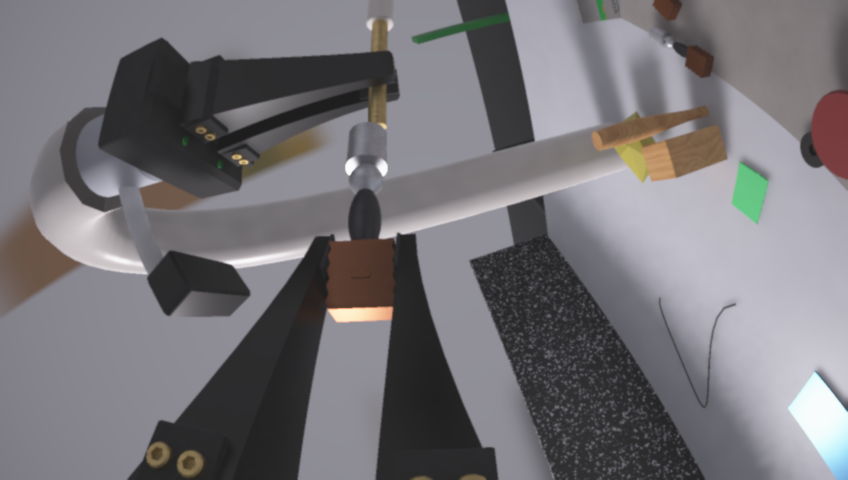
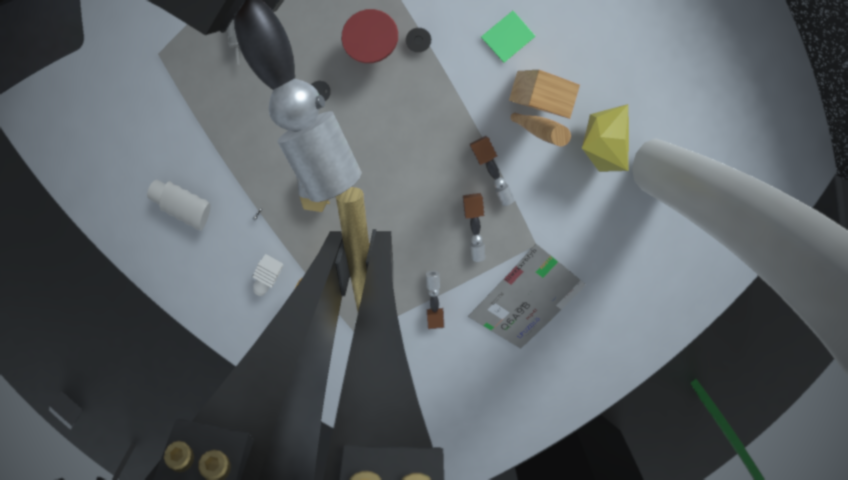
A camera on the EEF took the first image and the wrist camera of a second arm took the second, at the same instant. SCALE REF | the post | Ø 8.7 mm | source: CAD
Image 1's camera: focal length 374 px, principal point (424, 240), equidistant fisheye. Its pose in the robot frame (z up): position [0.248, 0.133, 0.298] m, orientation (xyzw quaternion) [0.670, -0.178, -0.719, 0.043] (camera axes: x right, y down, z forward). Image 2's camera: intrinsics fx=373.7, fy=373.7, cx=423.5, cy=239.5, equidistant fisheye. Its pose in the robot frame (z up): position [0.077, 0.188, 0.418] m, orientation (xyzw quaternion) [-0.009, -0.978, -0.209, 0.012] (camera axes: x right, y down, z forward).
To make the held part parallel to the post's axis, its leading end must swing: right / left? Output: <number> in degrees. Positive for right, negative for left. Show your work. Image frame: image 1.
Leading end at (368, 135)
50 mm back along its center line: (364, 230)
If it were straight, that would be at (367, 245)
The difference has a component of 1.8 px left
At about 2.55 px/mm, that's 1.8 / 2.55 = 0.7 mm
Its rear end leans asin(0.7 / 50) = 1° that way, so its leading end points right
So: -1

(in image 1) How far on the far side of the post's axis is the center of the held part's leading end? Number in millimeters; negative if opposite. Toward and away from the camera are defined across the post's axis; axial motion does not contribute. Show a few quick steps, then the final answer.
Image 1: leading end at (368, 135), post at (376, 126)
Image 2: leading end at (335, 184), post at (349, 194)
Let g be the gap along the axis, d the offset away from image 1's camera, and s the offset to the right in image 1
s ≈ -4.0 mm
In image 1 it looks 3.9 mm out along the axis: 0.88 g + 0.47 d + 0.01 s = 3.9
In image 2 it looks -3.8 mm across the axis (right is positive): 0.9 d + 0.43 s = -3.8
Solving: g = 5.7 mm, d = -2.3 mm
So: -2.3

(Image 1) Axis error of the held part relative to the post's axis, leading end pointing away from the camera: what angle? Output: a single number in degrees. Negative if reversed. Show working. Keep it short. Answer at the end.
If it were straight, the held part would be seen about 63° from end-on
It's seen about 44° from end-on
Its rear end leans 63 - 44 = 19° toward the camera, so its leading end points away from the camera
So: 19
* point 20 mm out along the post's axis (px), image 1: (376, 166)
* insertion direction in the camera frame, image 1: [-0.03, -0.98, 0.18]
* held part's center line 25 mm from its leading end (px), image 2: (296, 109)
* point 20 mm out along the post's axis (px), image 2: (341, 135)
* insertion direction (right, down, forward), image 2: [0.00, 0.77, 0.64]
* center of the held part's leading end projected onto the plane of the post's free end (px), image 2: (337, 201)
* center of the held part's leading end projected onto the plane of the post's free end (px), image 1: (368, 124)

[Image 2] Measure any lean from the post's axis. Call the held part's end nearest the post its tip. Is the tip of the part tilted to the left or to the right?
The tip is tilted to the right.

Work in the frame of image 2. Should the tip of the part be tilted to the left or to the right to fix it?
The tip should be tilted to the left.

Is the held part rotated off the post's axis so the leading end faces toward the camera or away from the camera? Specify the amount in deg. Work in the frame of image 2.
8° toward

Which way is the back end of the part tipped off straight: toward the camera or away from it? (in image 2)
The back end is tipped away from the camera.
